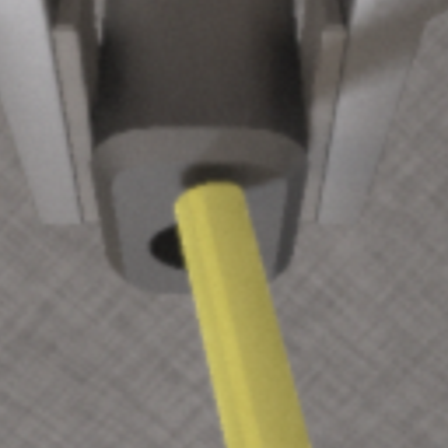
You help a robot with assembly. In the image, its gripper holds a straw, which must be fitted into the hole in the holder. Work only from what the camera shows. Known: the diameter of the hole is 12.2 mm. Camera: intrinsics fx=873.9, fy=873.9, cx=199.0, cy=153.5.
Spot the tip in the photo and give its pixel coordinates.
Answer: [209, 201]
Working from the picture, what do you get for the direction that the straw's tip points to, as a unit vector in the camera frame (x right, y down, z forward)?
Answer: [-0.20, -0.82, 0.53]
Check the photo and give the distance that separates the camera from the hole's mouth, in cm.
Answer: 10.1 cm
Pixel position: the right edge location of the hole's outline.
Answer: [254, 247]
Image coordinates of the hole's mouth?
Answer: [201, 247]
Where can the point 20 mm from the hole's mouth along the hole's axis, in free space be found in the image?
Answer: [201, 420]
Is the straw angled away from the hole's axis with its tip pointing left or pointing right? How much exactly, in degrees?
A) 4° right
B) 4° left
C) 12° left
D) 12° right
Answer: C
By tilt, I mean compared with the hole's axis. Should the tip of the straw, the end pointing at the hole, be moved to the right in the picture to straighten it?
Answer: Yes
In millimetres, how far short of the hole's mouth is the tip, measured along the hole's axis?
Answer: 2 mm
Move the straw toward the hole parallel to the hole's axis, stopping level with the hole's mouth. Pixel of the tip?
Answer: [209, 183]
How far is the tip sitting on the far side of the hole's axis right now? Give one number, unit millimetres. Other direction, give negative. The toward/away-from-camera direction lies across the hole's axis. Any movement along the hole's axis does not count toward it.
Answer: -14
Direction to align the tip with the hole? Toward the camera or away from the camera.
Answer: Away
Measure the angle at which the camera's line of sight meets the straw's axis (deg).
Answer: 61°
